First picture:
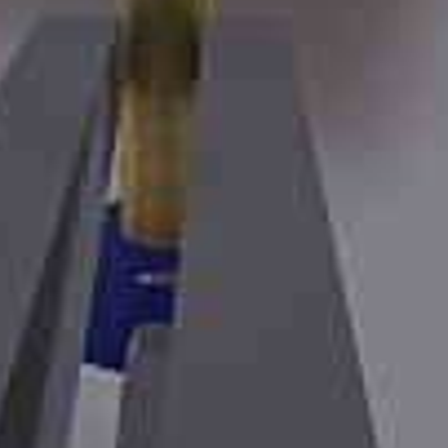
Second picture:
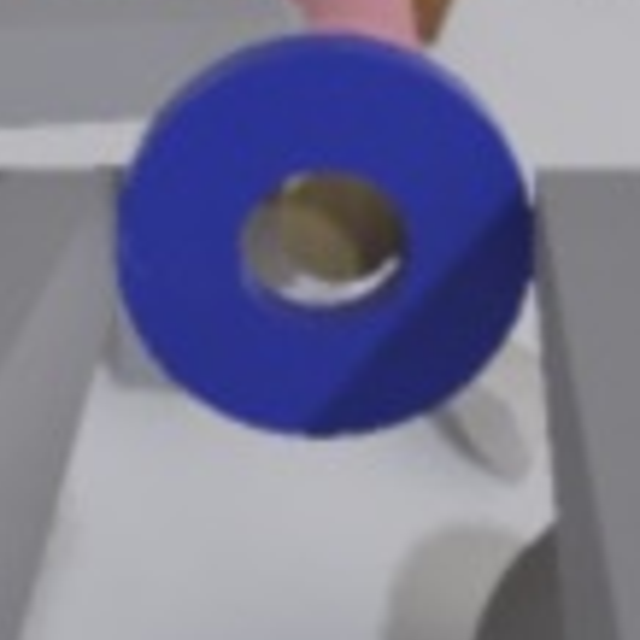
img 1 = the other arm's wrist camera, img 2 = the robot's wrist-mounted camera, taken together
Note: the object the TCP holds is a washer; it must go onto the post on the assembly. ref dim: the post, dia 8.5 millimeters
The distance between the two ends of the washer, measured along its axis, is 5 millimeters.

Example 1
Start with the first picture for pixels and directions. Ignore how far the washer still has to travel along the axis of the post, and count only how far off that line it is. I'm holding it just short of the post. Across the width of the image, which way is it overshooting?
To the right.
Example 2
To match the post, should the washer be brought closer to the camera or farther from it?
Farther
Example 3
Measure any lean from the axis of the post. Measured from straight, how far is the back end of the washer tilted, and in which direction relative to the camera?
3.1°, away from the camera
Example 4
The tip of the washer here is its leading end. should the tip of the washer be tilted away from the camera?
yes
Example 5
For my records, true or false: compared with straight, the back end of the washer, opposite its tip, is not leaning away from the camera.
False
